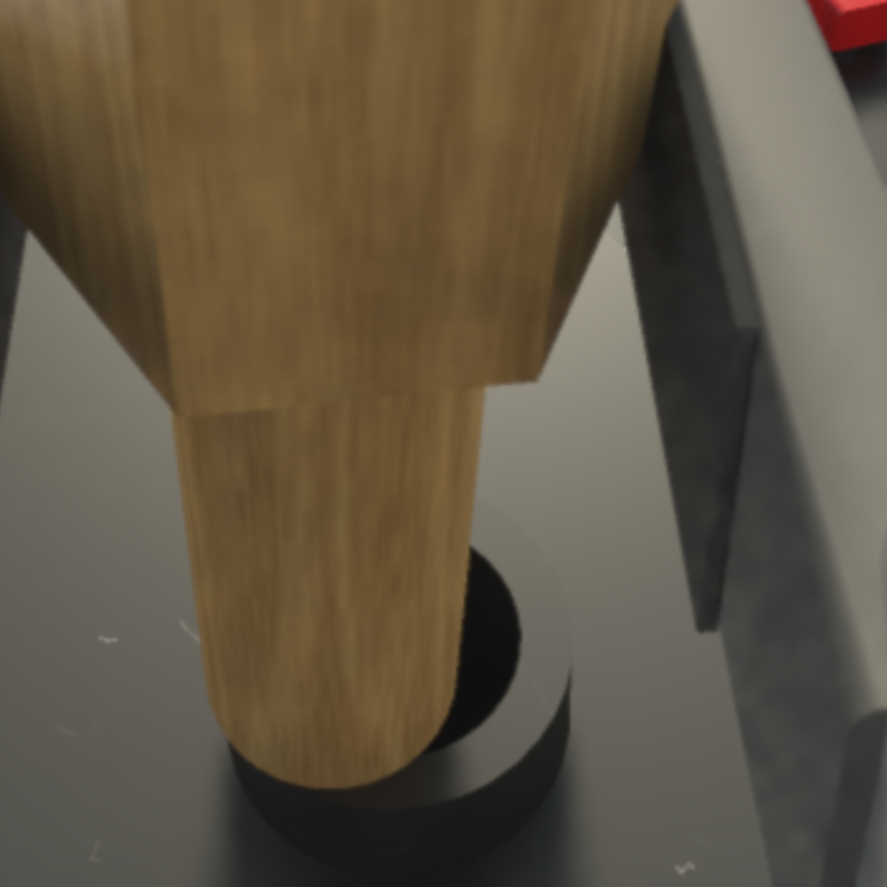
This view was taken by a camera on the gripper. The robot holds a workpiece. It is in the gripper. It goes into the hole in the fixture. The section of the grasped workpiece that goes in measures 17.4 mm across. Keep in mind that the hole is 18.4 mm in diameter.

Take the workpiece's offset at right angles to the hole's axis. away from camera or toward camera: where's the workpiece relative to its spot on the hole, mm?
toward camera, 2.2 mm
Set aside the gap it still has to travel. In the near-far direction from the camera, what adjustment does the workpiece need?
Move it farther from the camera.
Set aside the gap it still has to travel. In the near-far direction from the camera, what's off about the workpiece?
It's too near the camera.
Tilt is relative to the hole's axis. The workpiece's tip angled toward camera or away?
away
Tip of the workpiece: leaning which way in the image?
Left
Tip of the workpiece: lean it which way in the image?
Right
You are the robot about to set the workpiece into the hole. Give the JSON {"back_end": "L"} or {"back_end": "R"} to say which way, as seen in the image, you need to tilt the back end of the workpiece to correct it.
{"back_end": "L"}
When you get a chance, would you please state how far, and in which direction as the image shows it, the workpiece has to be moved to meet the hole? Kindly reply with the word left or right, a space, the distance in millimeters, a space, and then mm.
right 4.4 mm
